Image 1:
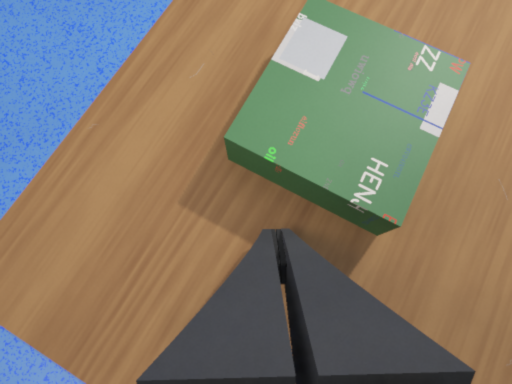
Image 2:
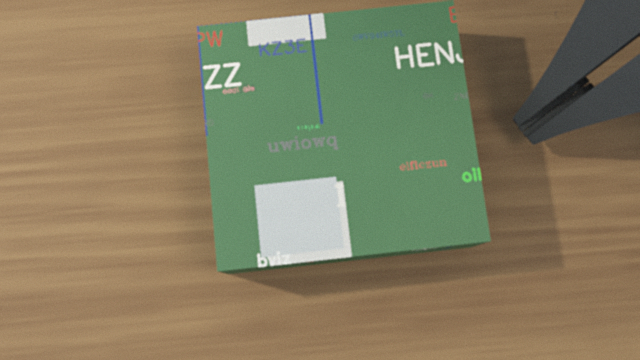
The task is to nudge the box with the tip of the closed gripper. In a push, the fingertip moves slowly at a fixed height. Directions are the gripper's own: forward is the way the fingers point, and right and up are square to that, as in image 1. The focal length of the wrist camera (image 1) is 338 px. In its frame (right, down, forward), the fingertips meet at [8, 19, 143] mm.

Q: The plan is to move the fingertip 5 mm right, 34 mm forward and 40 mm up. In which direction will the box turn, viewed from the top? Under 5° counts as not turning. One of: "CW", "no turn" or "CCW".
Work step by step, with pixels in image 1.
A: The push goes from [275, 237] to [281, 124].
In image 1, it goes mostly up.
The center of mass is at [343, 113]. Projected to the push's height, it's at [339, 120].
The push's line passes left of the center of mass.
Pushing up, left of the center of mass, turns it clockwise.
Answer: CW

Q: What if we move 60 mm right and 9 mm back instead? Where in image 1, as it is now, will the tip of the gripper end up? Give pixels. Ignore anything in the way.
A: [427, 247]
